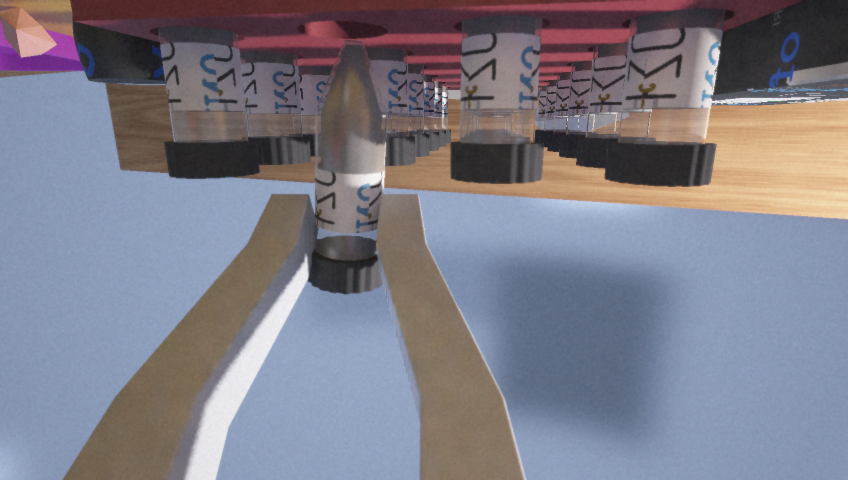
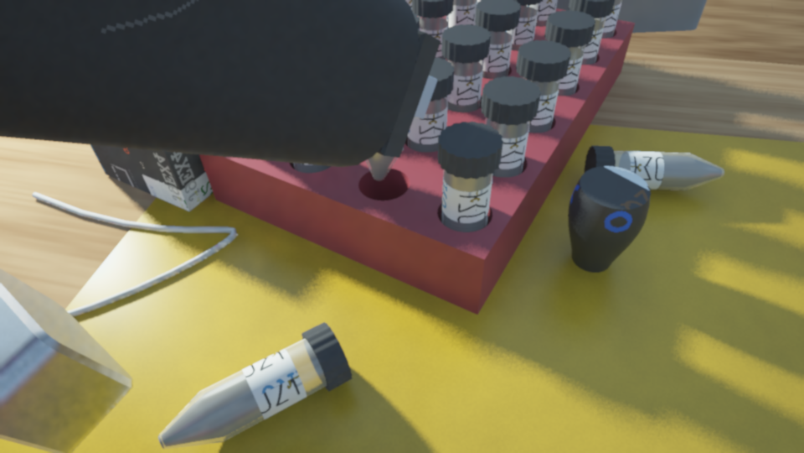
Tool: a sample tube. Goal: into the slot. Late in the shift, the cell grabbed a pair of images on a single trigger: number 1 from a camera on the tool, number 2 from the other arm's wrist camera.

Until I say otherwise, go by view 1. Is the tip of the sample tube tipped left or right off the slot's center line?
right
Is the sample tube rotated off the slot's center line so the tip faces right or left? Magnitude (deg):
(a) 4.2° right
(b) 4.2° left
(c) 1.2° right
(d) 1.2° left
a
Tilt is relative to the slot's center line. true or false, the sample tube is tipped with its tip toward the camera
true
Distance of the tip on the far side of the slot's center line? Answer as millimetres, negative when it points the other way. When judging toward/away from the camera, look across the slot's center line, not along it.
-0.6
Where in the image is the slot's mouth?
x=343, y=30
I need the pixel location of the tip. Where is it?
x=354, y=41
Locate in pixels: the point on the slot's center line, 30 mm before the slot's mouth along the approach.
x=349, y=165
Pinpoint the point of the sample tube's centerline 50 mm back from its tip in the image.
x=348, y=248
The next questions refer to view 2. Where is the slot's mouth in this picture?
x=384, y=183
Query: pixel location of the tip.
x=378, y=177
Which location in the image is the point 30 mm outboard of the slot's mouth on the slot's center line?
x=379, y=117
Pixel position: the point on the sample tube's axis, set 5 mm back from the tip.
x=379, y=167
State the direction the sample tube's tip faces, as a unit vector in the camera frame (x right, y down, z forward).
[-0.09, 0.72, 0.69]
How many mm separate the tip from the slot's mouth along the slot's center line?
2.2 mm
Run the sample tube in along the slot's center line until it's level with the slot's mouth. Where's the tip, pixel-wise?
x=379, y=181
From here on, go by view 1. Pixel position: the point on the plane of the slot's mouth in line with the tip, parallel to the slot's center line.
x=353, y=30
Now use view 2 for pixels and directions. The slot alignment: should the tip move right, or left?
right
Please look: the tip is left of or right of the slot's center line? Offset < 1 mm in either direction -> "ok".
left
